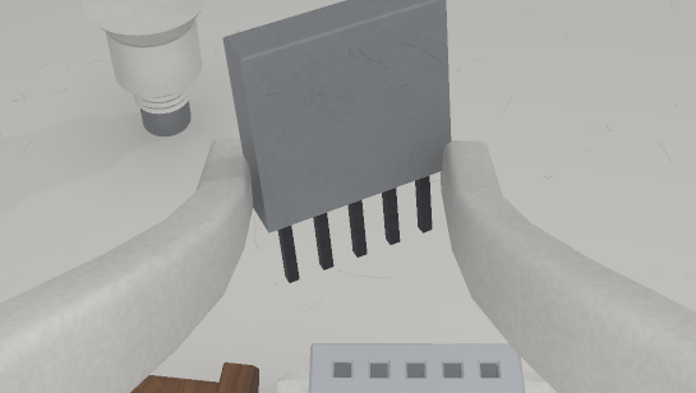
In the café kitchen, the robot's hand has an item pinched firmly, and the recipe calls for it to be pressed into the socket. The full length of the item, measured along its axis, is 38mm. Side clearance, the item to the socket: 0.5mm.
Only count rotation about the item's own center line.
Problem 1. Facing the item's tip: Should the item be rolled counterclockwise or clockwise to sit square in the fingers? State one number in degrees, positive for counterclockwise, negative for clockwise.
25
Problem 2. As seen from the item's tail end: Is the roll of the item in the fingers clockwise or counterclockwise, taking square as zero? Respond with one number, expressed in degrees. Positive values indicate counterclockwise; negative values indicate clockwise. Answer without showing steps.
25
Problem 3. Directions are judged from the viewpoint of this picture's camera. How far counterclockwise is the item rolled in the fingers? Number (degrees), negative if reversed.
25
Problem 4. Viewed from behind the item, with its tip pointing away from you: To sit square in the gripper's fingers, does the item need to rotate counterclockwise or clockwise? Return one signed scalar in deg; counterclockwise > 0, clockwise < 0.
-25
